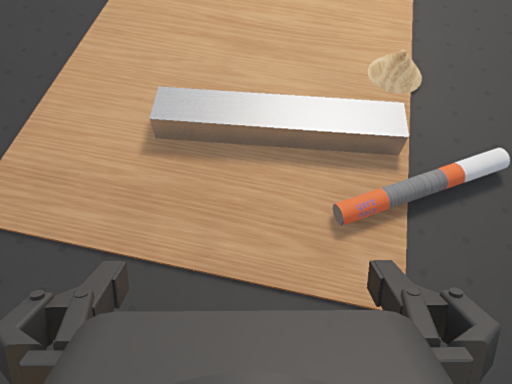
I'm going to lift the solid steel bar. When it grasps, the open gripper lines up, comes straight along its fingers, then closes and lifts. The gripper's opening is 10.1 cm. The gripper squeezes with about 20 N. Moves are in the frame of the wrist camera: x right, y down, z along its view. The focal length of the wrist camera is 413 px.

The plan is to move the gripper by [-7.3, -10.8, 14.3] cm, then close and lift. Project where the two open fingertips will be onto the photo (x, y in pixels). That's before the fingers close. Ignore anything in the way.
[90, 96] and [223, 97]

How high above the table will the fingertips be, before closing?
2.9 cm

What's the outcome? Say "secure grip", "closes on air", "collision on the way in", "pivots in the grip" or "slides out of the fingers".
closes on air
